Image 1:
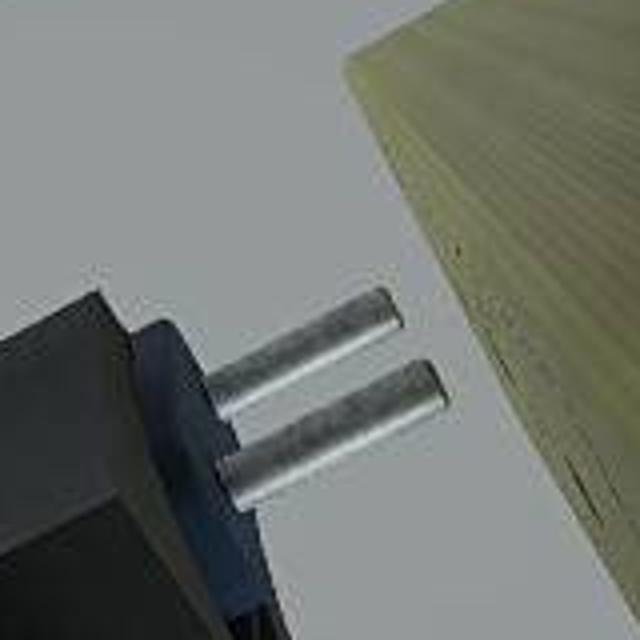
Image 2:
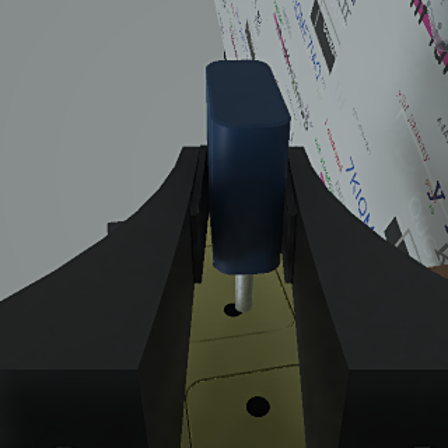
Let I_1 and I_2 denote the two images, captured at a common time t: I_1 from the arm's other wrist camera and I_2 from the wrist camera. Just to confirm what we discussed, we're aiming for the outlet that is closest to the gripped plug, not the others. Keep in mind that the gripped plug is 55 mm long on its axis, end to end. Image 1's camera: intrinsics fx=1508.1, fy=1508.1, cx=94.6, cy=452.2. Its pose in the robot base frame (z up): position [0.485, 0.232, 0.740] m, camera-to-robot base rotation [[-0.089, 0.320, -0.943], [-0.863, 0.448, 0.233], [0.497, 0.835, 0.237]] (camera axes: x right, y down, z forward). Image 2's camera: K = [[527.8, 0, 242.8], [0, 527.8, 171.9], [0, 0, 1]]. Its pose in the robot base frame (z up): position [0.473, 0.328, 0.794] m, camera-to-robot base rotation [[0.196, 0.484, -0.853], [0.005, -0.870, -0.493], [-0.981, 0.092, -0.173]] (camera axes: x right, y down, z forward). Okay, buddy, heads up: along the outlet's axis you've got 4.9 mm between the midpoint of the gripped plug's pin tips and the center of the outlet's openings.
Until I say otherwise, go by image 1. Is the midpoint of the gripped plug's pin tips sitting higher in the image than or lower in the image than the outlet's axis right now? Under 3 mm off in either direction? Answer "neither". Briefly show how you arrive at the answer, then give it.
Tip at [416, 340], outlet at [480, 327]
Gap along the axis ≈ 4.9 mm
Pushed straight in, it lands at [473, 311]
Its miss has a component of 17.6 px up in the image
Scale that way ≈ 12.47 px/mm
Offset = 17.6 / 12.47 = 1.4 mm
Answer: neither
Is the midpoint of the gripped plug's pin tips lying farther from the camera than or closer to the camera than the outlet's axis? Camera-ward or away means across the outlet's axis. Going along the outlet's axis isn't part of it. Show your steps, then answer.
Image 1: tip at [416, 340], outlet at [480, 327]
Image 2: tip at [239, 280], outlet at [227, 285]
Let g be the gap along the axis, d the offset away from image 1's camera, and s the offset downward in image 1
s ≈ -1.4 mm
In image 1 it looks 4.8 mm out along the axis: 1.0 g + 0.02 d = 4.8
In image 2 it looks 1.1 mm out along the axis: 0.75 g + 0.6 d - 0.29 s = 1.1
Solving: g = 4.9 mm, d = -5.0 mm
Answer: closer
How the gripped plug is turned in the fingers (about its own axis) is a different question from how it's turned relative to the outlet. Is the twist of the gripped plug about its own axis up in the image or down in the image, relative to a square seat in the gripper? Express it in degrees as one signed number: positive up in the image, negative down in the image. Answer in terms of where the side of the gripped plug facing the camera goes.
6
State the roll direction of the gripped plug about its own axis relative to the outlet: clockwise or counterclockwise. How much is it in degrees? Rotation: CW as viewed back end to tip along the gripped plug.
clockwise, 5°
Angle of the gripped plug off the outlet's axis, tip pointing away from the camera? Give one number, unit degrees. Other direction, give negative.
2
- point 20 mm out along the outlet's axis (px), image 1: [263, 437]
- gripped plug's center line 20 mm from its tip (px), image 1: [194, 454]
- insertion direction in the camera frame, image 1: [0.86, -0.45, -0.23]
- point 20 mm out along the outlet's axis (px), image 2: [226, 226]
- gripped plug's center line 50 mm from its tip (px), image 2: [243, 109]
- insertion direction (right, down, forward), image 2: [-0.01, 0.87, 0.49]
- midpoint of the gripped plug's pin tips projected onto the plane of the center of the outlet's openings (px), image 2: [239, 294]
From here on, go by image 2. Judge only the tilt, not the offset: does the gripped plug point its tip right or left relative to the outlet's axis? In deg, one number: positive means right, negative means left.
-1
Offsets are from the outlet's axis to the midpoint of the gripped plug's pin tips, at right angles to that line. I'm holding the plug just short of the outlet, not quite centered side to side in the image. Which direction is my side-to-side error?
Rightward.
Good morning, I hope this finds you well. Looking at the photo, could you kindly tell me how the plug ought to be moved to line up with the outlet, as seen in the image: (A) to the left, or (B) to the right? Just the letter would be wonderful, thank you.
A
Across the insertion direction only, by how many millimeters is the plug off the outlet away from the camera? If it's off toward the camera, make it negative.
-3.8 mm
